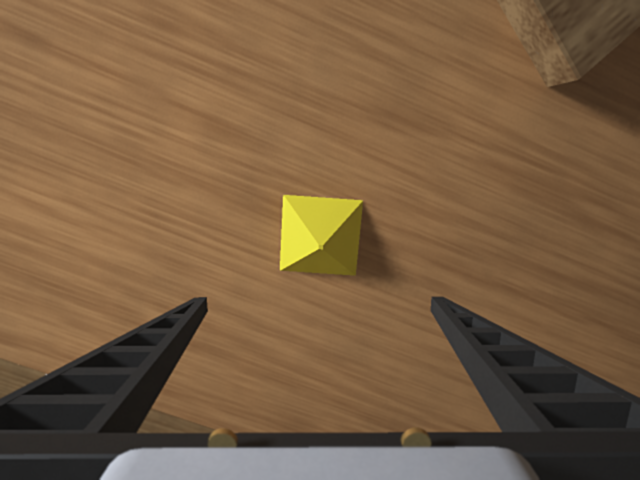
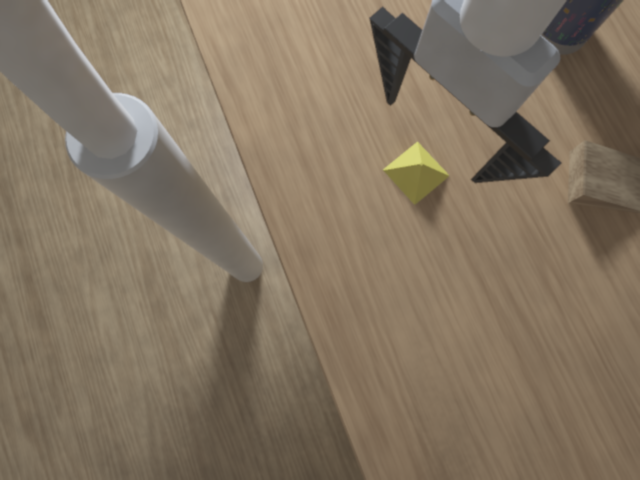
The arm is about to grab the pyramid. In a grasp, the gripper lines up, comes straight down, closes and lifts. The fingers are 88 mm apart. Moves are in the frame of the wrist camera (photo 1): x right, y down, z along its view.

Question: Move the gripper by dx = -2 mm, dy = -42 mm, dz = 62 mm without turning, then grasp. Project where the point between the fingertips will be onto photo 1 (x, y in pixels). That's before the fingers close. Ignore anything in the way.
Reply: [316, 209]

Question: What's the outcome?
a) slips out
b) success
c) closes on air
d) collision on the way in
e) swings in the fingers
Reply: c

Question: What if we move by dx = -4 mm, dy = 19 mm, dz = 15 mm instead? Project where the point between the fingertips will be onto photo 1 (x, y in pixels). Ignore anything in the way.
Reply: [309, 341]

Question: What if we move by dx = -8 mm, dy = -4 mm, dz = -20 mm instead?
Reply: [294, 301]
